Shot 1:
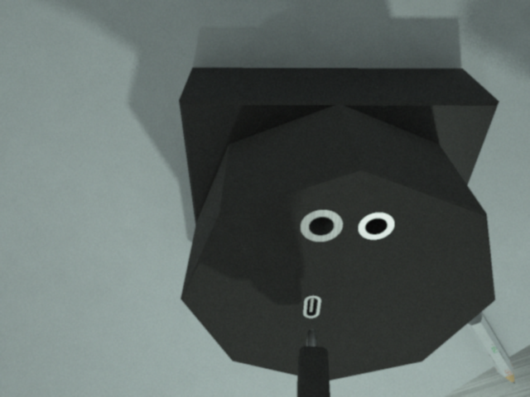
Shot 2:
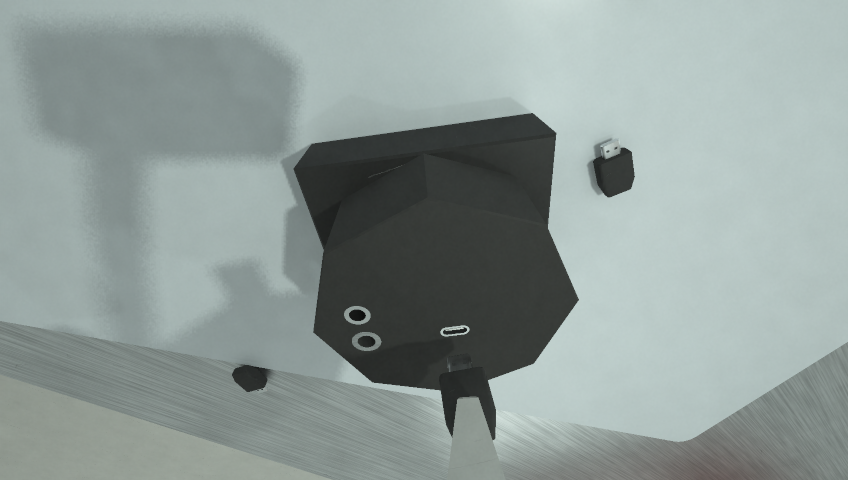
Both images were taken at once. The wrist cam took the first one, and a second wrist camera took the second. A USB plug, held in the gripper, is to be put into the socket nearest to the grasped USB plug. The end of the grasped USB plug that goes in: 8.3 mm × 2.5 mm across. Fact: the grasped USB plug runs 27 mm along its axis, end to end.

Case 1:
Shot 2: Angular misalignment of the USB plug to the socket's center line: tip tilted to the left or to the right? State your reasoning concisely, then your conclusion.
Tip at [457, 356]
10 mm back along its center line: [463, 384]
If it were straight, that would be at [461, 383]
The difference has a component of 2.0 px to the right
At about 3.12 px/mm, that's 2.0 / 3.12 = 0.6 mm
Its rear end leans asin(0.6 / 10) = 3° that way, so its tip points to the left
So: Left
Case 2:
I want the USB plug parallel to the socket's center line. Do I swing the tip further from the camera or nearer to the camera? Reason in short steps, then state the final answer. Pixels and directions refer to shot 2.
If it were straight, the USB plug would be seen about 54° from end-on
It's seen about 58° from end-on
Its rear end leans 58 - 54 = 4° further from the camera, so its tip points nearer to the camera
So: Further
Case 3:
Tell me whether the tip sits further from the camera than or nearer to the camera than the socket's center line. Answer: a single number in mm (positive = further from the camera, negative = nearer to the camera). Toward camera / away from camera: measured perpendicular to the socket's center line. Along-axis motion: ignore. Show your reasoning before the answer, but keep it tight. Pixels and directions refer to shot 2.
Shot 2: tip at [457, 356], socket at [454, 330]
Shot 1: tip at [311, 336], socket at [311, 307]
Let g be the gap along the axis, d the offset away from shot 2's camera, and s the offset to the right in shot 2
s ≈ -0.2 mm
In shot 2 it looks 8.7 mm out along the axis: 0.76 g + 0.65 d = 8.7
In shot 1 it looks -1.1 mm across the axis (right is positive): -0.99 d - 0.13 s = -1.1
Solving: g = 10.5 mm, d = 1.1 mm
So: 1.1
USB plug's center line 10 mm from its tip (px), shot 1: [312, 370]
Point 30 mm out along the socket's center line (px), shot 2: [465, 410]
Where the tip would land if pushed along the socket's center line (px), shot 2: [454, 332]
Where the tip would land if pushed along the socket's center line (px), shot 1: [308, 306]
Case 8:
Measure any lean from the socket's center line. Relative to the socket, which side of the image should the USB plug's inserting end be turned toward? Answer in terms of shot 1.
Left
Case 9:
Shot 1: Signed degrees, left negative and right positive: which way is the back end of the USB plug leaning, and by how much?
-4°
